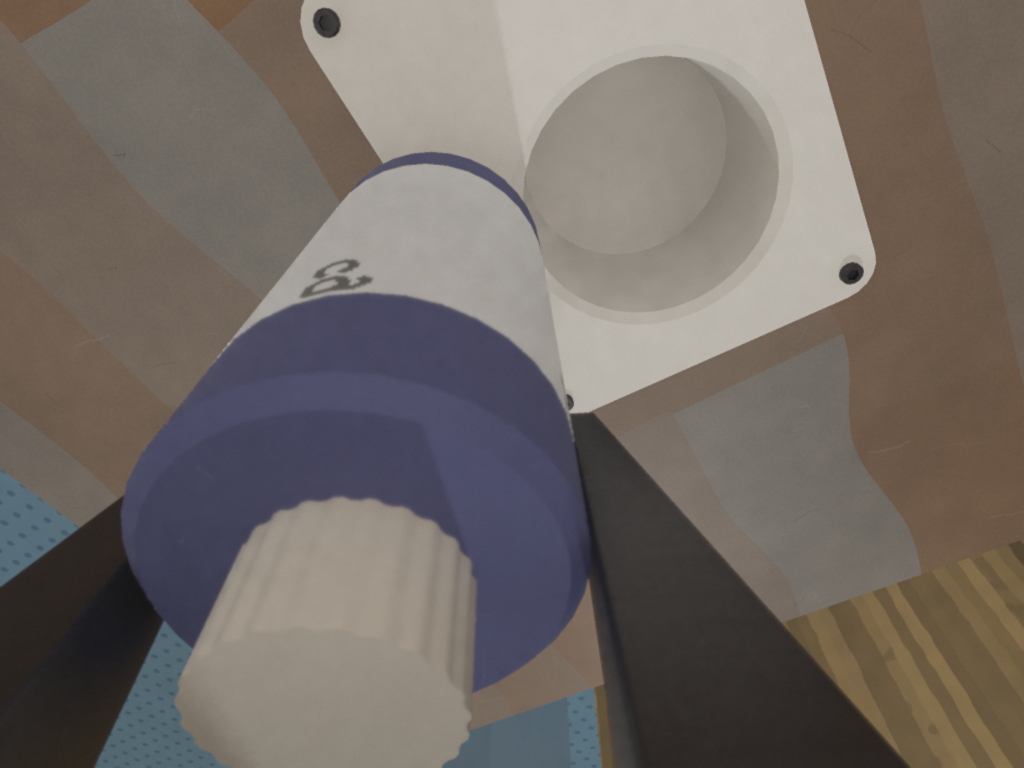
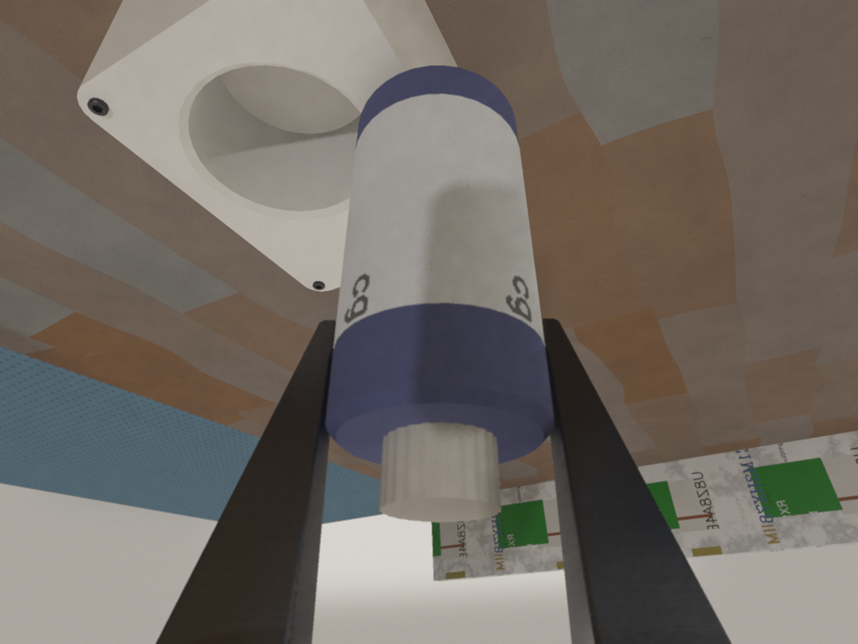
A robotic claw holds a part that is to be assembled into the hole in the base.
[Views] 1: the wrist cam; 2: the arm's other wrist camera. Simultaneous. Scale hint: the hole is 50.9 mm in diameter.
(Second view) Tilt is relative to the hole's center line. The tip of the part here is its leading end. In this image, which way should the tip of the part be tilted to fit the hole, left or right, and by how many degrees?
Left, 2 degrees
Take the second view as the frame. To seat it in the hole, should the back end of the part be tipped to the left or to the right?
right
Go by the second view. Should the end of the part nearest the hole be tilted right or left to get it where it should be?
left
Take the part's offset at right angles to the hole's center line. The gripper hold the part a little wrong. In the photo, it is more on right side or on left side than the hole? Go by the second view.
Right side
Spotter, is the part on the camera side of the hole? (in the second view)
Yes
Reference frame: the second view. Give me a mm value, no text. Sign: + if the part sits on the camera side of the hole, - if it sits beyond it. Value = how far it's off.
15
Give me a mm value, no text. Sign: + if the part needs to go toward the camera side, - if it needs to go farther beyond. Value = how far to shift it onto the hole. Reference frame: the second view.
-15
